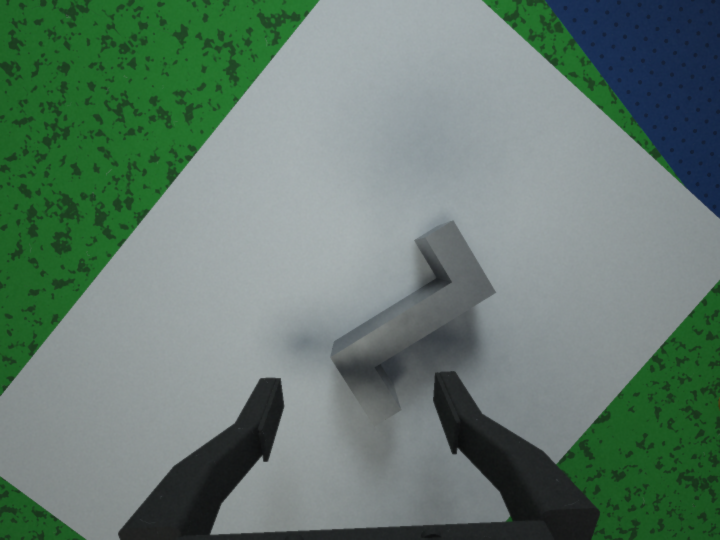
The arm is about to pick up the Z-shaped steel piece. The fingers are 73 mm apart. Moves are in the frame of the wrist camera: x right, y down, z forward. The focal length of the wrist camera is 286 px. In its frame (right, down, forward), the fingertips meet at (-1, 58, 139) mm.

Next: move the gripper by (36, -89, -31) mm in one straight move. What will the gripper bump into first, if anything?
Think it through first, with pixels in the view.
Path of the gripper's tip: (358, 389) to (453, 187)
Height above the table: 41 mm to 68 mm
Nothing is in the way.
Answer: Nothing

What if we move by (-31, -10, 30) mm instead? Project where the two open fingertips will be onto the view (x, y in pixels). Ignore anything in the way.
(244, 353) and (368, 349)
